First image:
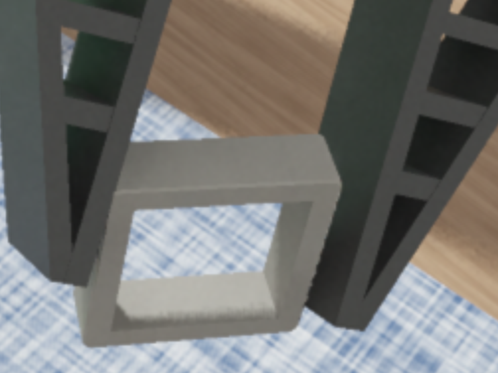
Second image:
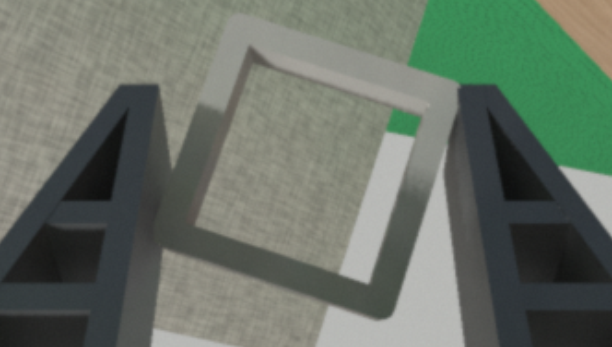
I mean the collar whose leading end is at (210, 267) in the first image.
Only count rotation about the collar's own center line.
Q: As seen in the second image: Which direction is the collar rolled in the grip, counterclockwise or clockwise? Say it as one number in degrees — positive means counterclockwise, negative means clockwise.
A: -18

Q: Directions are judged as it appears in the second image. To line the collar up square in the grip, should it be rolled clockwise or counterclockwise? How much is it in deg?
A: Counterclockwise, 18°

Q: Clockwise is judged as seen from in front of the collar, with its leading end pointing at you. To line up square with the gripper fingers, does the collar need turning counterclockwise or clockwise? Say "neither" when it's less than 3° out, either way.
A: Clockwise

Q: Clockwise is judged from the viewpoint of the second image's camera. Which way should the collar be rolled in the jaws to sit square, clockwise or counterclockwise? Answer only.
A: Counterclockwise
